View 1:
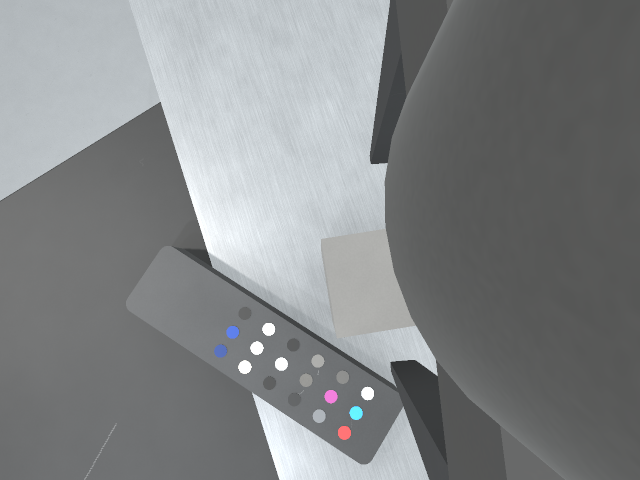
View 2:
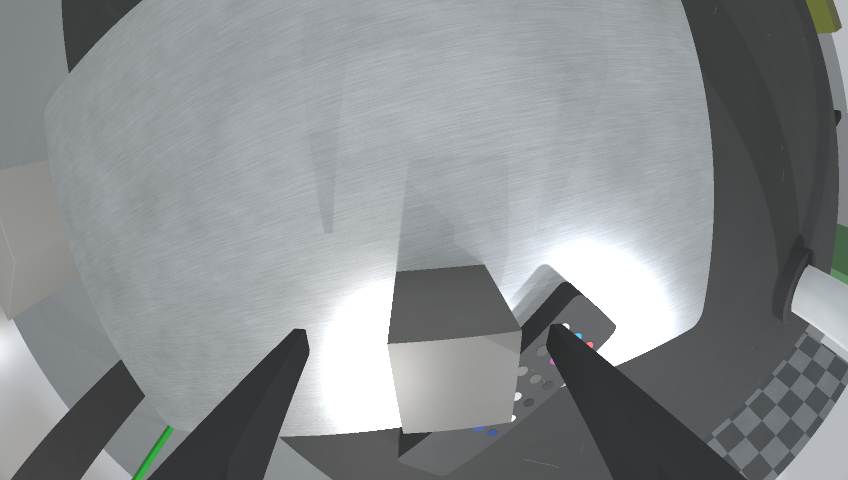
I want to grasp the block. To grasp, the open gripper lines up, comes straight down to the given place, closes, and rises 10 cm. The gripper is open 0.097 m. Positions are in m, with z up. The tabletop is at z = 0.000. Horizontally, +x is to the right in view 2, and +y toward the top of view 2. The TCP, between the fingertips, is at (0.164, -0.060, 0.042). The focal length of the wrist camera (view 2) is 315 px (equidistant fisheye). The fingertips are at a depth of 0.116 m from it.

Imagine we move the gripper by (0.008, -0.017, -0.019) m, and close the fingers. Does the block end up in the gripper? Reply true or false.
true

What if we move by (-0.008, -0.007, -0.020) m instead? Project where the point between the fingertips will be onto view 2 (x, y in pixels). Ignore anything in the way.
(410, 331)

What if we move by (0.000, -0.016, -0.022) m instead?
(427, 342)

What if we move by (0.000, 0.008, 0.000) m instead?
(430, 324)

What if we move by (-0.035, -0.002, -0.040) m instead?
(356, 298)
